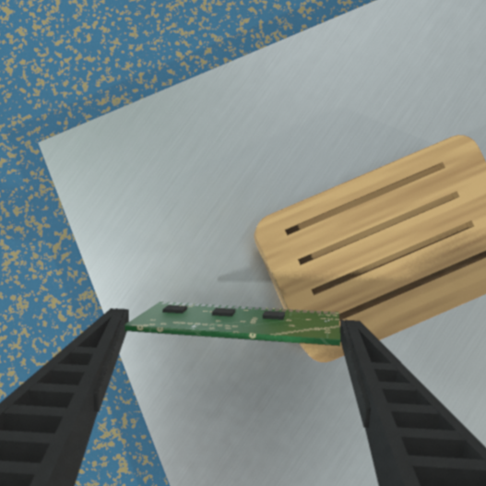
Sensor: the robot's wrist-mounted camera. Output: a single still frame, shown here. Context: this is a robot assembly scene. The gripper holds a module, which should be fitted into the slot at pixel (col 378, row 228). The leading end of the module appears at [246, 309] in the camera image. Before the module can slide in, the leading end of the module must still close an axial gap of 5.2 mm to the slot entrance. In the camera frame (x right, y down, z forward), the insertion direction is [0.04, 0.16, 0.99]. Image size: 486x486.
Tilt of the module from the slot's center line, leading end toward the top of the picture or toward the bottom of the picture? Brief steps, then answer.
Leading end at [246, 309]
30 mm back along its center line: [231, 331]
If it were straight, that would be at [249, 316]
The difference has a component of 14.9 px toward the bottom of the picture
At about 4.07 px/mm, that's 14.9 / 4.07 = 3.7 mm
Its rear end leans asin(3.7 / 30) = 7° that way, so its leading end points toward the top of the picture
Answer: Up

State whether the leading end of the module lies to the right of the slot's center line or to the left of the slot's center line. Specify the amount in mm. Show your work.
Leading end at [246, 309], slot at [378, 228]
Gap along the axis ≈ 5.2 mm
Pushed straight in, it lands at [246, 308]
Its miss has a component of 134.4 px to the left
Scale that way ≈ 3.26 px/mm
Offset = 134.4 / 3.26 = 41.2 mm
Answer: 41.2 mm left

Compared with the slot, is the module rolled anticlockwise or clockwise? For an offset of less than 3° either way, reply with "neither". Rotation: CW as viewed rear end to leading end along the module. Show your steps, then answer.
Across its leading end, its midline runs from [162, 304] to [336, 314]
Matched to the slot, that would run from [169, 340] to [328, 275]
So it's rolled about 25° clockwise
Answer: Clockwise

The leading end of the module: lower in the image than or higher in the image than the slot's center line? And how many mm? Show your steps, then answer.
Leading end at [246, 309], slot at [378, 228]
Gap along the axis ≈ 5.2 mm
Pushed straight in, it lands at [246, 308]
Its miss has a component of 80.0 px toward the bottom of the picture
Scale that way ≈ 3.28 px/mm
Offset = 80.0 / 3.28 = 24.4 mm
Answer: 24.4 mm lower

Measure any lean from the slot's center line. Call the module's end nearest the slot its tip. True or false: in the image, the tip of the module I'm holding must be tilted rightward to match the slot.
False

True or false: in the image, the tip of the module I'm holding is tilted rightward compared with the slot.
True
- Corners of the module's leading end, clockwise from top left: [162, 301], [336, 311], [336, 317], [162, 306]
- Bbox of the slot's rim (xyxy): [298, 191, 459, 265]
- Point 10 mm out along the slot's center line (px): [386, 225]
